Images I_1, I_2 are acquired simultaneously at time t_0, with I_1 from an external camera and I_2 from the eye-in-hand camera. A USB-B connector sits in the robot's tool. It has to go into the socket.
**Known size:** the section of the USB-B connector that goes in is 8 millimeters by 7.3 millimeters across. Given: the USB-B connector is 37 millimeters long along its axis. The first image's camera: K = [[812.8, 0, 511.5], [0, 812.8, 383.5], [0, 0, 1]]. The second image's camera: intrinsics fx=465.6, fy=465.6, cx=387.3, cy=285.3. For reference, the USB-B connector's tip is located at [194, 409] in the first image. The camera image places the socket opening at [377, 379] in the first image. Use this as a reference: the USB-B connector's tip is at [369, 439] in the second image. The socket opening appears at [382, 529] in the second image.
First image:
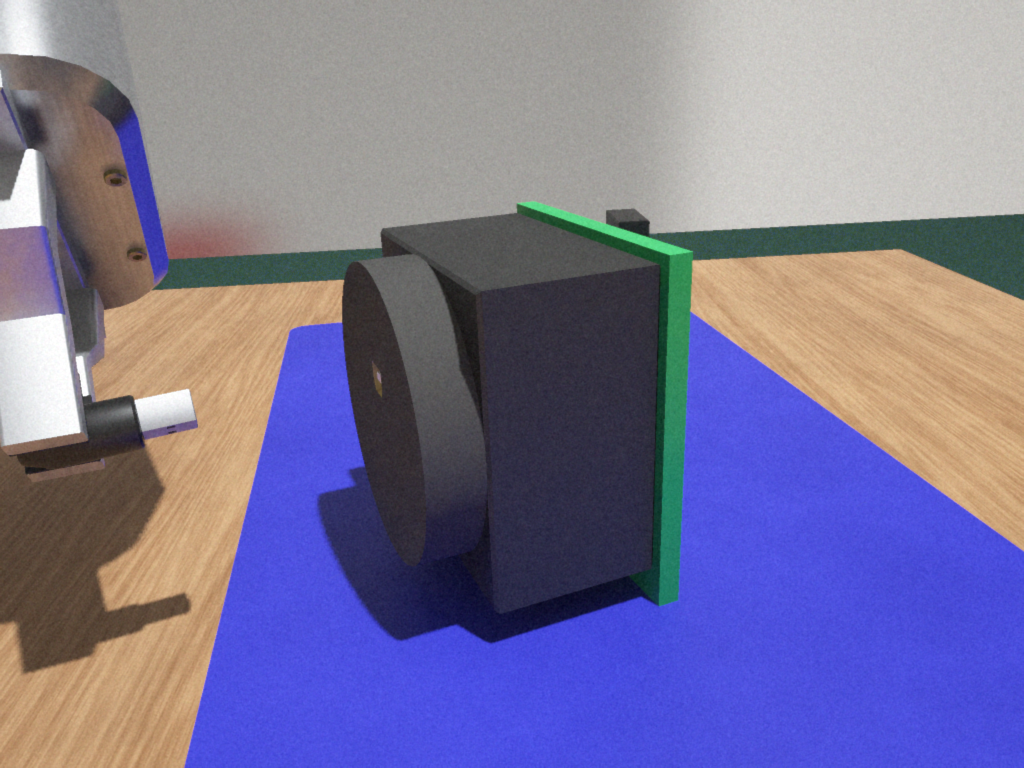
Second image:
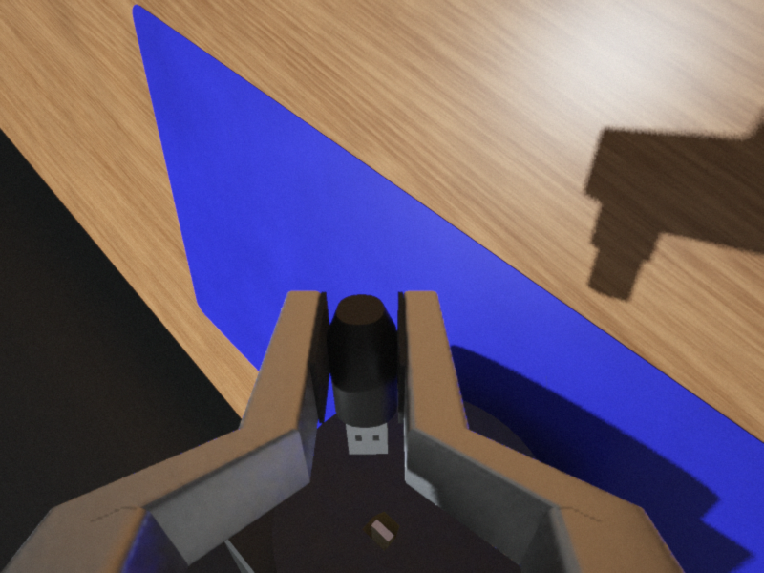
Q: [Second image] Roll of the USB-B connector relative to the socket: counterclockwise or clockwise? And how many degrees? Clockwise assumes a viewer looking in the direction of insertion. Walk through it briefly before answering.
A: Across its tip, its midline runs from [350, 439] to [387, 439]
Matched to the socket, that would run from [355, 428] to [382, 450]
So it's rolled about 42° counterclockwise
Answer: counterclockwise, 42°
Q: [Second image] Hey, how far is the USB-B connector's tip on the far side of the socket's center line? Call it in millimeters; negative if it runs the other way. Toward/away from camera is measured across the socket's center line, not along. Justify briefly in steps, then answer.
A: The second image: tip at [369, 439], socket at [382, 529]
The first image: tip at [194, 409], socket at [377, 379]
Let g be the gap along the axis, d the offset away from the second image's camera, and s the offset to the right in the second image
s ≈ -2.6 mm
In the second image it looks 17.1 mm out along the axis: 0.38 g + 0.92 d + 0.02 s = 17.1
In the first image it looks 42.9 mm out along the axis: 0.98 g - 0.08 d + 0.18 s = 42.9
Solving: g = 44.3 mm, d = 0.4 mm
Answer: 0.4
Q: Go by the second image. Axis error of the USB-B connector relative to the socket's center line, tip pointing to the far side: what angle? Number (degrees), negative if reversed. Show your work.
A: If it were straight, the USB-B connector would be seen about 32° from end-on
It's seen about 35° from end-on
Its rear end leans 35 - 32 = 3° to the far side, so its tip points to the near side
Answer: -3
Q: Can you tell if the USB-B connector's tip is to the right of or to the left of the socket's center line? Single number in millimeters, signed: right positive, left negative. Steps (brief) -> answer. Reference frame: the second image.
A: Tip at [369, 439], socket at [382, 529]
Gap along the axis ≈ 44.2 mm
Pushed straight in, it lands at [373, 528]
Its miss has a component of 9.3 px left
Scale that way ≈ 3.64 px/mm
Offset = 9.3 / 3.64 = 2.6 mm
Answer: -2.6
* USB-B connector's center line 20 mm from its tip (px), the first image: [101, 429]
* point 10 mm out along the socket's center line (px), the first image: [338, 386]
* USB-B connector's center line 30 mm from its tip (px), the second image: [362, 337]
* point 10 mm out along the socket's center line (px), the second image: [382, 512]
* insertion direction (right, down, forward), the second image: [0.00, 0.77, 0.64]
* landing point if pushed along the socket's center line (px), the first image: [378, 376]
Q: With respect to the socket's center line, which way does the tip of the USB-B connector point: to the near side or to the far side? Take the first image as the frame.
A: far side
